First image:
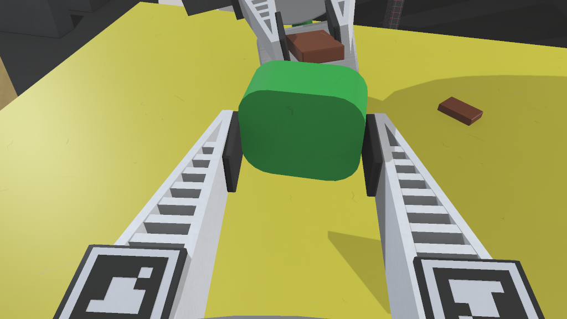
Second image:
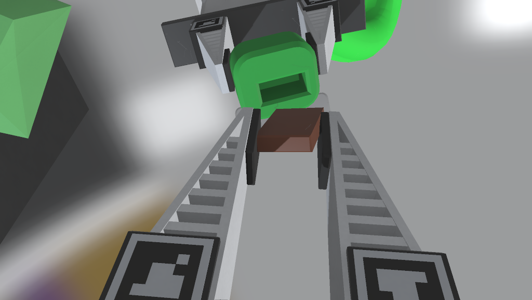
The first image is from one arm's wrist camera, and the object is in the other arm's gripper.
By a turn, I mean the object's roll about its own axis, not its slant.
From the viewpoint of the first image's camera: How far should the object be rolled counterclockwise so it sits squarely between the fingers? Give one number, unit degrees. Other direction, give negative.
9
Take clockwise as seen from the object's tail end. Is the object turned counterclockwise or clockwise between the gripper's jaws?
counterclockwise
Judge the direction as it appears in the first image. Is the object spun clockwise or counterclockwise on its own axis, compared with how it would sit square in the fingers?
clockwise
